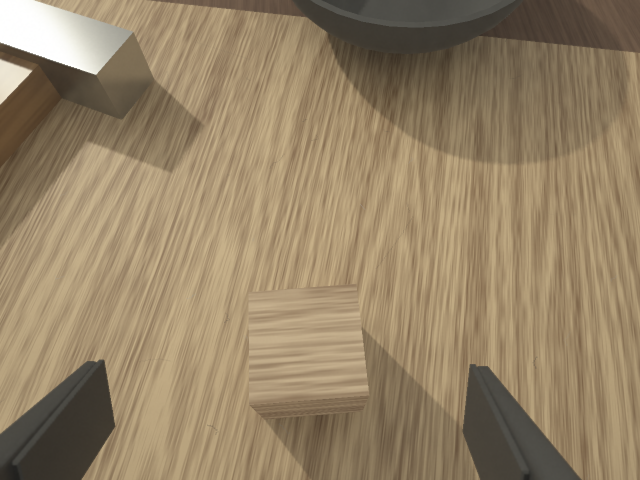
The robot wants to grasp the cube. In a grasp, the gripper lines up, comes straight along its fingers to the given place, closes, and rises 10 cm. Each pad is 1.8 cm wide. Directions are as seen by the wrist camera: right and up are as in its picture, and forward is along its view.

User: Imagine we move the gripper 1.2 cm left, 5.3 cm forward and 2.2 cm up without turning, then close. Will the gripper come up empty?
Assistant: No.

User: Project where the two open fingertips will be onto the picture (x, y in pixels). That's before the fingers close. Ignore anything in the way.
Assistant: [144, 277] and [380, 278]

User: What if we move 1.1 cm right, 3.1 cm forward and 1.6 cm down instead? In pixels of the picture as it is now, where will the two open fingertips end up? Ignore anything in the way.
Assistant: [194, 415] and [470, 419]

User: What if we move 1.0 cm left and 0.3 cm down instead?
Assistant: [64, 406] and [418, 411]

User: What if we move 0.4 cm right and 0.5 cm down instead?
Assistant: [127, 415] and [483, 420]

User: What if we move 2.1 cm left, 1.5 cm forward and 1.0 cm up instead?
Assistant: [52, 335] and [361, 339]

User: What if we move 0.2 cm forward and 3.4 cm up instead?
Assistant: [113, 241] and [463, 243]

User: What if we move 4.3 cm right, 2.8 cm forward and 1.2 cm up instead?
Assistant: [307, 318] and [590, 321]
